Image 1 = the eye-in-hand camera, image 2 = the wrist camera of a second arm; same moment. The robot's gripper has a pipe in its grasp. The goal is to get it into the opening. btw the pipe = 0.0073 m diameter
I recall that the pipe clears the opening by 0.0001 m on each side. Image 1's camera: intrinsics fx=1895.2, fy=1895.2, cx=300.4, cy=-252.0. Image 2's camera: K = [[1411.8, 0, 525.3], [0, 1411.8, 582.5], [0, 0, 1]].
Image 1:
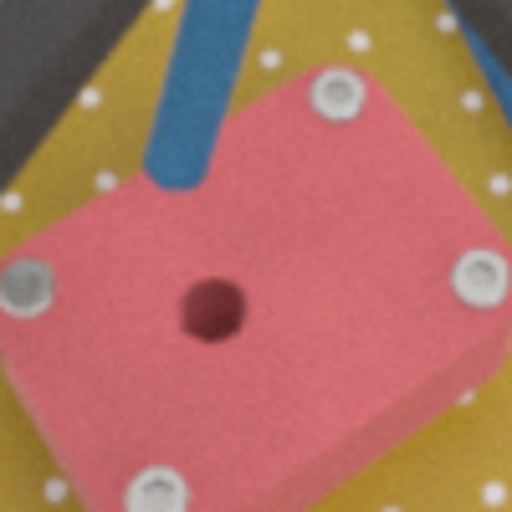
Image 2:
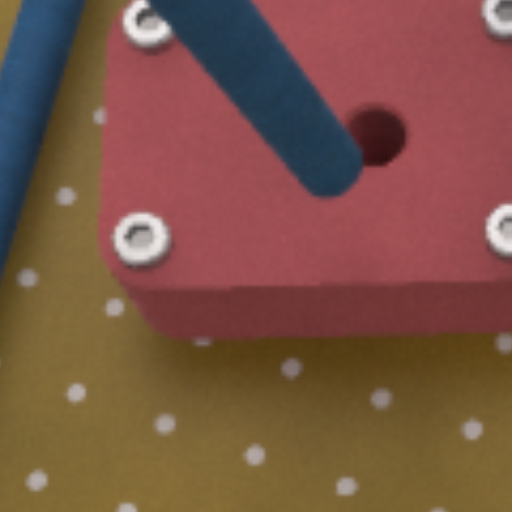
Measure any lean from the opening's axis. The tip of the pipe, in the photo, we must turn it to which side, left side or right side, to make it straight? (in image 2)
left
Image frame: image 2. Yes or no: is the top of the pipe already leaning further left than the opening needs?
yes
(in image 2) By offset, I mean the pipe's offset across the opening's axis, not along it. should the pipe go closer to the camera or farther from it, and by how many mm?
farther from the camera, 10.3 mm
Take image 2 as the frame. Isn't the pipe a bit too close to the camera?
Yes
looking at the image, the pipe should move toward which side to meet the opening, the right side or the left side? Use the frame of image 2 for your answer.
the right side
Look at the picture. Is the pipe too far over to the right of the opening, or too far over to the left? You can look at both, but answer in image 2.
left
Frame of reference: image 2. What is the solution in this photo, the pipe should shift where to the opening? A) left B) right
B
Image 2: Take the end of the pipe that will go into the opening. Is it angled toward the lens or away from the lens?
Toward the lens
